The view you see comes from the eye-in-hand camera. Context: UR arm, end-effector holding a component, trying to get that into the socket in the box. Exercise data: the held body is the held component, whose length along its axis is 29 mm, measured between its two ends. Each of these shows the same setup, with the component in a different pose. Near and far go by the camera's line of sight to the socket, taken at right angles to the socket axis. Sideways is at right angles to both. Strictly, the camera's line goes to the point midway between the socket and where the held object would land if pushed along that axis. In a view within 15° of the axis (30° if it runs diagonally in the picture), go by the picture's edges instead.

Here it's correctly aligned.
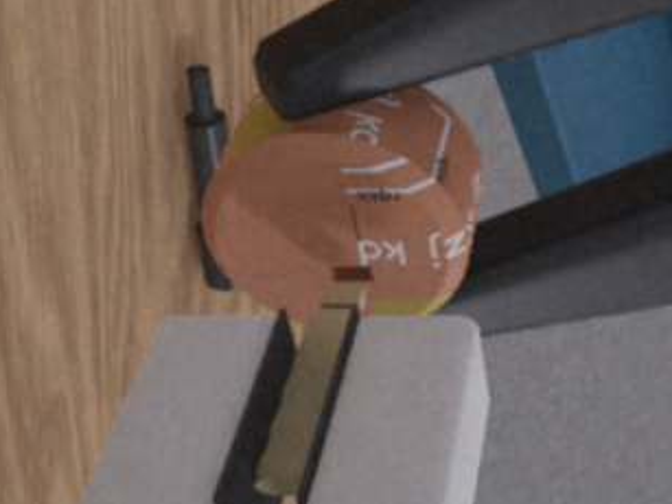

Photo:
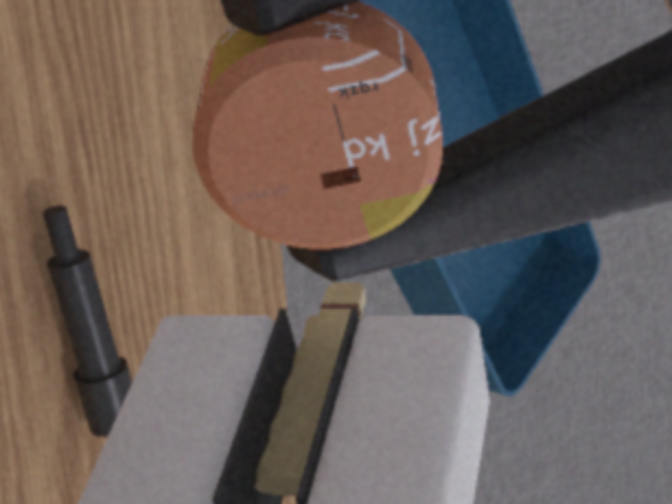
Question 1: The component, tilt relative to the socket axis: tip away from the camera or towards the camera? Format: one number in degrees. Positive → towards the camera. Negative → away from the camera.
+9
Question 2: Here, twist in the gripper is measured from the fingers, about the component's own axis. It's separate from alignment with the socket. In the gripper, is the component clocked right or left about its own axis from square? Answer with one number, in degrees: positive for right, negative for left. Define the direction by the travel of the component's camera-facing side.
0
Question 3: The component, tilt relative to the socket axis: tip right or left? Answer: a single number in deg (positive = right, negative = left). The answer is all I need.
+12
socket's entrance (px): (340, 177)
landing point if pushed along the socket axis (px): (346, 196)

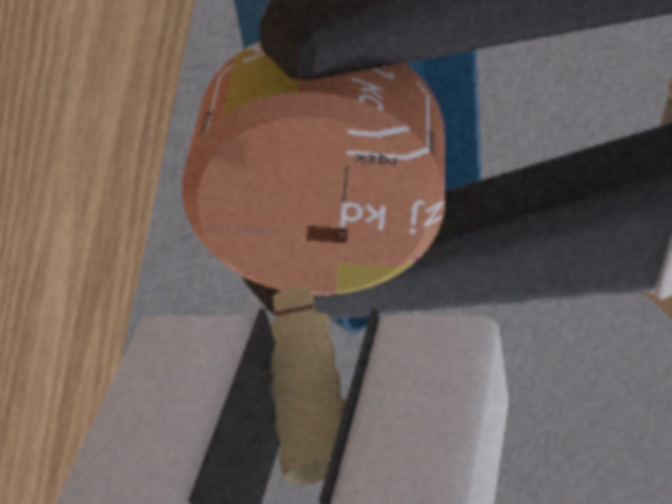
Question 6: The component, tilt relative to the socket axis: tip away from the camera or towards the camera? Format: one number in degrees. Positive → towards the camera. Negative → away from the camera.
-4
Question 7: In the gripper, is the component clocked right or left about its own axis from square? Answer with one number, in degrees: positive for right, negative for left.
-1
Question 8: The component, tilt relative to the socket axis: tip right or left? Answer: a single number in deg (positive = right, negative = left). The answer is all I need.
-9
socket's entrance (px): (327, 234)
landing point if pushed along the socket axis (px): (299, 241)
